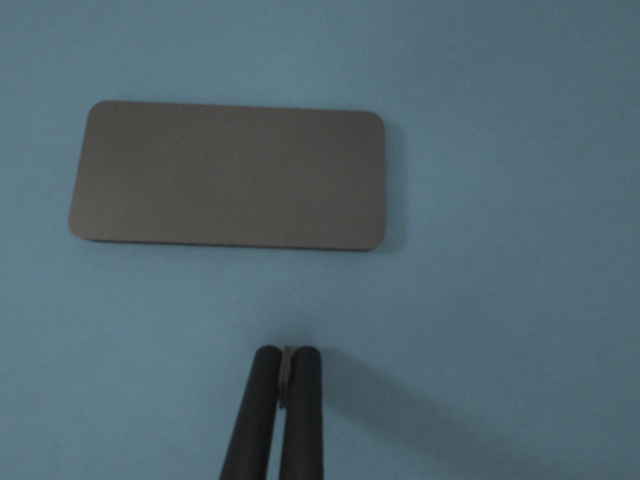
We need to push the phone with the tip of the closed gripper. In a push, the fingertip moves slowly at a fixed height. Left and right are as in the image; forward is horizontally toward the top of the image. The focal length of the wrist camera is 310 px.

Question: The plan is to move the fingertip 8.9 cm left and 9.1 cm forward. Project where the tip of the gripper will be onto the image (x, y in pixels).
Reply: [98, 151]

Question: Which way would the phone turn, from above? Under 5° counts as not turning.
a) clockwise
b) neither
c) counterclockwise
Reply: a
